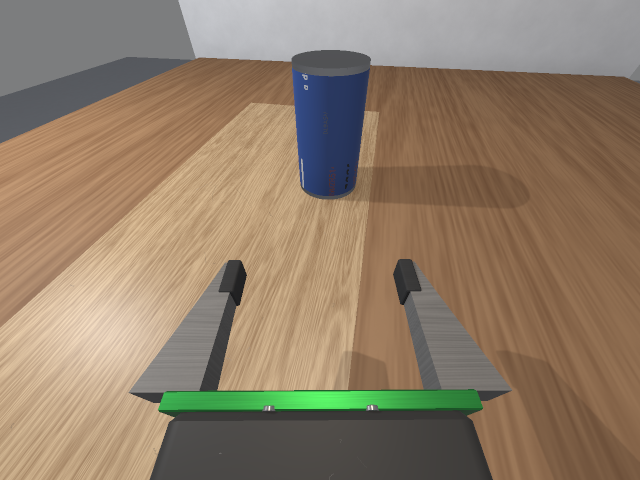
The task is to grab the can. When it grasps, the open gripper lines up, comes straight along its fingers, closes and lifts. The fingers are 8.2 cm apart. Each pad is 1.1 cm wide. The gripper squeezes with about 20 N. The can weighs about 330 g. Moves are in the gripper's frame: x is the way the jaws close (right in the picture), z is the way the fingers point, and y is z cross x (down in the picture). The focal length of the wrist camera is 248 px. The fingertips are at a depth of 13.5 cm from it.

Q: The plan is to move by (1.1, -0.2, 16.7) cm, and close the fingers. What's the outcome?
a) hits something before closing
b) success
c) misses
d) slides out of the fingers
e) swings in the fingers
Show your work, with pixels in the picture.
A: Open fingertips: (288, 131) and (370, 131)
Their height above the table: 6.3 cm
Way in: clear.
The fingers overlap it by 2.9 cm from their tips.
Width at the pads: 6.4 cm
Once gripped, the pads press on it about 10° from head-on.
Weight: about 330 g
Center of mass: (329, 131)
The pads can hold that.
Answer: b
